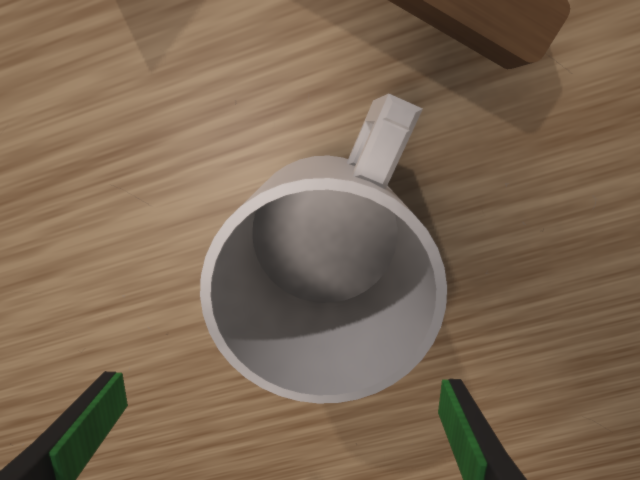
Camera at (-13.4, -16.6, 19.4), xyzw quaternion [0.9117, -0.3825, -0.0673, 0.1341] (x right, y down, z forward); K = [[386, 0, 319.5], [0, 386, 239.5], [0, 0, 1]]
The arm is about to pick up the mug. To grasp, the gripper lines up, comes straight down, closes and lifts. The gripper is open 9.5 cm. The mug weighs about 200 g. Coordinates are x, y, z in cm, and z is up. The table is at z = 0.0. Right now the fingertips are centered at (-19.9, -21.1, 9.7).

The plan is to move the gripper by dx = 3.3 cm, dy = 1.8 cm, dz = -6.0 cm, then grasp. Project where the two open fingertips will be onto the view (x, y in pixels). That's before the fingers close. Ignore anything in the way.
(208, 223) and (432, 227)

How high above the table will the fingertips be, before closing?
3.6 cm

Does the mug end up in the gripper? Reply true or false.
true

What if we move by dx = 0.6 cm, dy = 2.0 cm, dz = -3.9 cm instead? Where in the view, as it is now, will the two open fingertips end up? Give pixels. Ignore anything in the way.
(145, 282) and (389, 286)

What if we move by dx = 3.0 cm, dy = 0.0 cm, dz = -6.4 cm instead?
(237, 254) and (451, 257)

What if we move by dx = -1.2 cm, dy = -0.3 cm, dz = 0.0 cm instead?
(111, 417) and (415, 424)

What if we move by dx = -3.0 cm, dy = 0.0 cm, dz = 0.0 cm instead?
(72, 443) and (367, 450)
